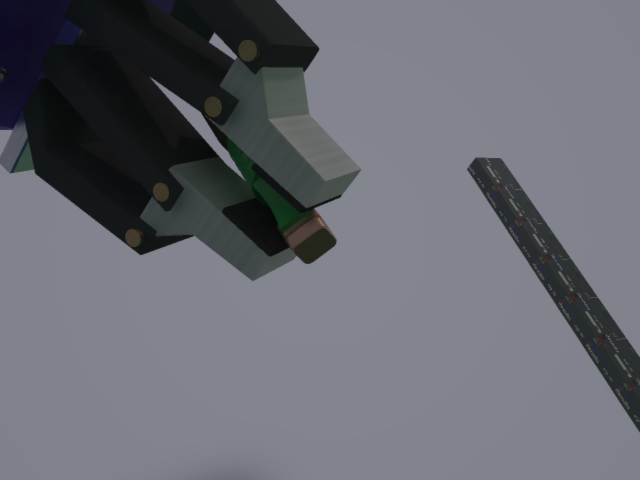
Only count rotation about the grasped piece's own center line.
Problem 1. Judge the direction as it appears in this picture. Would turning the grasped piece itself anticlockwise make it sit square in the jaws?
yes
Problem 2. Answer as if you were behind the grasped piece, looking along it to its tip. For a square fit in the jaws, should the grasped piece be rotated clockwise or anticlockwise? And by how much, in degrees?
clockwise, 26°
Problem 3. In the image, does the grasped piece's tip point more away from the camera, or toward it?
toward
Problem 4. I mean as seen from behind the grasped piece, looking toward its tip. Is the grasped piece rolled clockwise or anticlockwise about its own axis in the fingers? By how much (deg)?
anticlockwise, 26°
